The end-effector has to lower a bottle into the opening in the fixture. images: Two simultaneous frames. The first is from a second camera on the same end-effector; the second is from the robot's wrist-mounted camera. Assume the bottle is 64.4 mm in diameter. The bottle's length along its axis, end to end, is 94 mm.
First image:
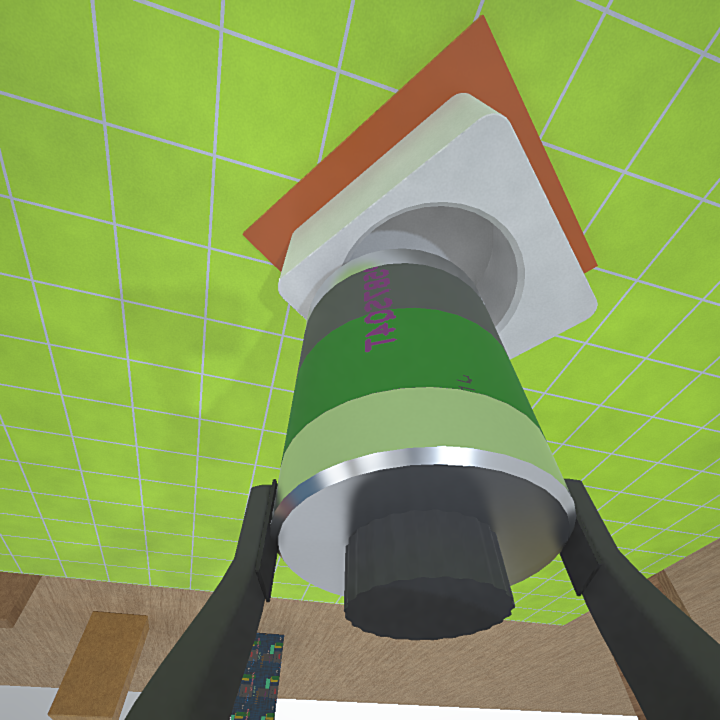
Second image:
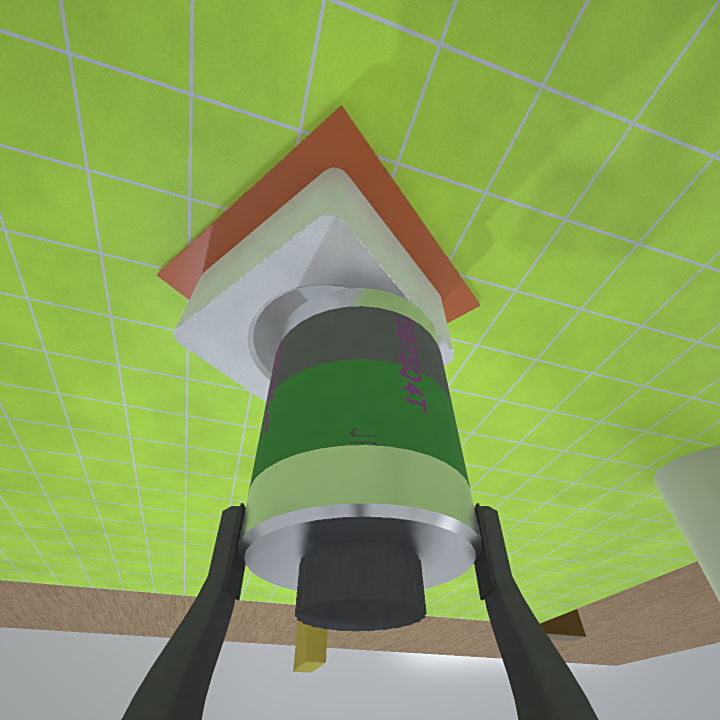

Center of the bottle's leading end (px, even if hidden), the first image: [394, 328]
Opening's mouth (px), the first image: [429, 296]
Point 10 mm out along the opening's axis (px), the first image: [433, 311]
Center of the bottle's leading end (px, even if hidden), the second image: [358, 350]
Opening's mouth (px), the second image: [328, 350]
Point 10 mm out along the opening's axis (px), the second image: [326, 366]
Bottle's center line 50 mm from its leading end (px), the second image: [359, 458]
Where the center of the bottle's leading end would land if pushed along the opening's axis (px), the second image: [358, 336]
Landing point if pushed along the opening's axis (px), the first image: [393, 315]
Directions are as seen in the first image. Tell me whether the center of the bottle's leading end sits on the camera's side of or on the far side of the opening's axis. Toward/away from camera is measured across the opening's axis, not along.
Far side
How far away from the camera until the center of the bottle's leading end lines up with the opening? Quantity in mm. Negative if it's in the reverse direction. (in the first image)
-5.0
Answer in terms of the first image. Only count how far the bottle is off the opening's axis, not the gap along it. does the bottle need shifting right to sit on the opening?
yes
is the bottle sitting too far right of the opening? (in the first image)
no
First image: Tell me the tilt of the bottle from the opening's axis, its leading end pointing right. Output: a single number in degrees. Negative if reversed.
0.4
